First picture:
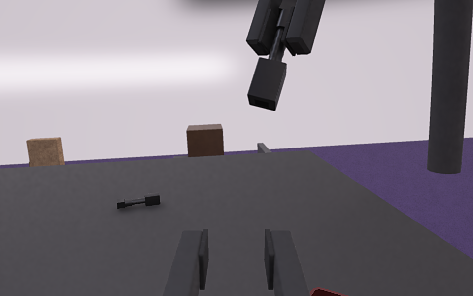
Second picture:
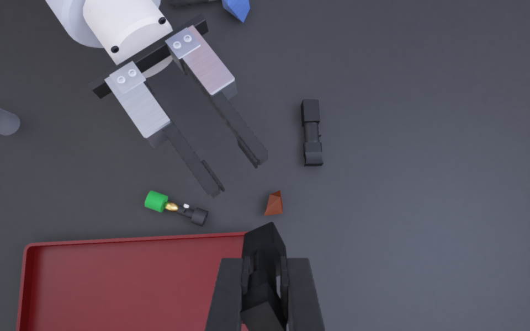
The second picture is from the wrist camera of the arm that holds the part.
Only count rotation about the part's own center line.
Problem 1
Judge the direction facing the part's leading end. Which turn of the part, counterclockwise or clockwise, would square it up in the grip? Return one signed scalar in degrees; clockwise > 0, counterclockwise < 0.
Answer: -26
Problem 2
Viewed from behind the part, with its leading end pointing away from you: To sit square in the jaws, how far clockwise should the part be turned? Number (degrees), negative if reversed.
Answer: 26
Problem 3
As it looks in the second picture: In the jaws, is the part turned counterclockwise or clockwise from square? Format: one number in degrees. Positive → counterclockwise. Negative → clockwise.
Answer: 26
